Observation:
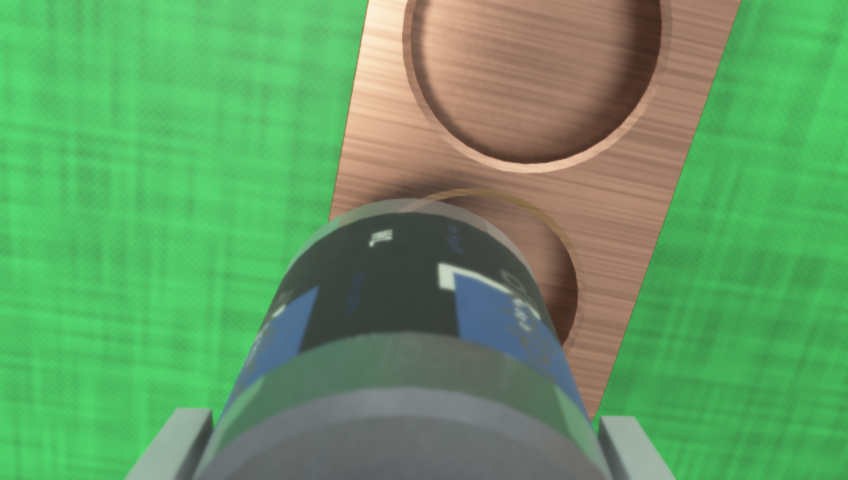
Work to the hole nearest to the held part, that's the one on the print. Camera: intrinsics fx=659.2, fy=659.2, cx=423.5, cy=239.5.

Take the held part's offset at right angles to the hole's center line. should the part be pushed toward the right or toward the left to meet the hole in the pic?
toward the right
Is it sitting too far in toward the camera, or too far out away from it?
Too far in toward the camera
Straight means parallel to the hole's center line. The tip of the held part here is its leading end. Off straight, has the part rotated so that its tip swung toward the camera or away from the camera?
Toward the camera
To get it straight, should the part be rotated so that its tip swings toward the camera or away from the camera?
Away from the camera
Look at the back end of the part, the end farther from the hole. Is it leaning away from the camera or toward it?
Away
